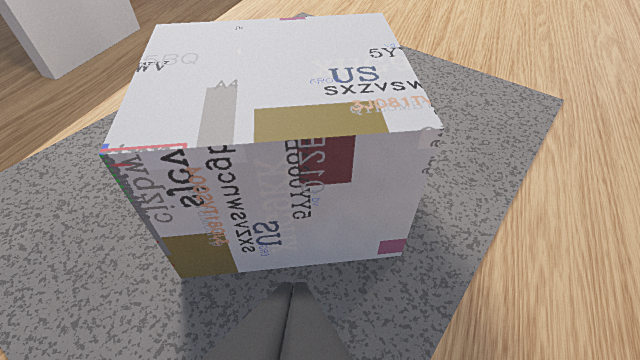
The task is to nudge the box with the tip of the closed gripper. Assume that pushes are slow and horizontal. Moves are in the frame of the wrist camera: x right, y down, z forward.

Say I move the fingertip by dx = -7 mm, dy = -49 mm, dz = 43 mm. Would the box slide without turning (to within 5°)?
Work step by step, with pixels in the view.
The push goes from [293, 299] to [285, 171].
In the view, it goes mostly up.
The center of mass is at [282, 143].
The push's line passes through the center of mass.
Pushing up, through the center of mass, slides it with almost no turn.
Answer: Yes
